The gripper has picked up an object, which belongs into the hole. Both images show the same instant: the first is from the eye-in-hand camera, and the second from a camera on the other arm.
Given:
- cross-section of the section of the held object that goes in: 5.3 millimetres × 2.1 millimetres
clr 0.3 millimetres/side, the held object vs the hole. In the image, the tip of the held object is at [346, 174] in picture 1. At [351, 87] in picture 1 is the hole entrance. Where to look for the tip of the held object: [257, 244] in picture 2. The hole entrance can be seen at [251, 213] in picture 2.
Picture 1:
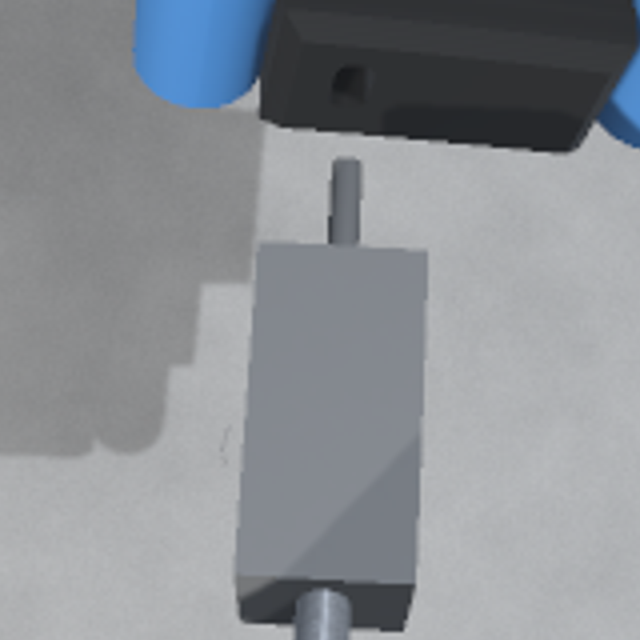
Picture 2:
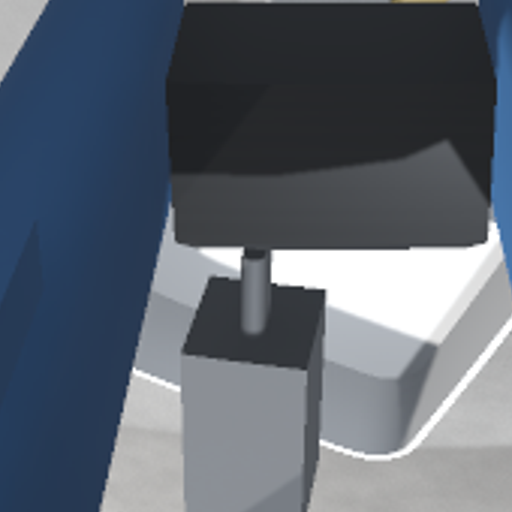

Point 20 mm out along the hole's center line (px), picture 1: [349, 348]
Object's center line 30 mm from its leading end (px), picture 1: [324, 585]
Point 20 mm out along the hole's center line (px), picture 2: [257, 392]
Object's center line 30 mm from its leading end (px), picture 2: [254, 484]
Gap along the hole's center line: 5.3 mm
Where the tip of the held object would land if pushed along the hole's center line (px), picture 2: [255, 194]
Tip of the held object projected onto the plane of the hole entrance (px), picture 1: [347, 109]
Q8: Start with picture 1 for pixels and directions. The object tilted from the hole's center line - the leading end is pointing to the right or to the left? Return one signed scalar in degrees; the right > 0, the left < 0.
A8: 2
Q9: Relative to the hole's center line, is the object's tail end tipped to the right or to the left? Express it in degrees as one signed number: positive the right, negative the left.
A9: -2
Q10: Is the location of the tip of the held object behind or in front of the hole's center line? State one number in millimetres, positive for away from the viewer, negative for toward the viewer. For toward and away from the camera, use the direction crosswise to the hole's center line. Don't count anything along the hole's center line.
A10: 3.2
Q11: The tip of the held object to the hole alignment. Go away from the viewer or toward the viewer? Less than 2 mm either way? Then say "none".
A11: Toward
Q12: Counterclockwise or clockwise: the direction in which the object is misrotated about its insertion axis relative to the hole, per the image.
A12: counterclockwise
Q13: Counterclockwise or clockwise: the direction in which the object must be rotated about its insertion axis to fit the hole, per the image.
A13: clockwise
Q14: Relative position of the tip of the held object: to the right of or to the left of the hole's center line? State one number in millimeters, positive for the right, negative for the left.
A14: -0.3
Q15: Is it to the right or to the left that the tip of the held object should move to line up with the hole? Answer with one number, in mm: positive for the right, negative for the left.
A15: 0.3
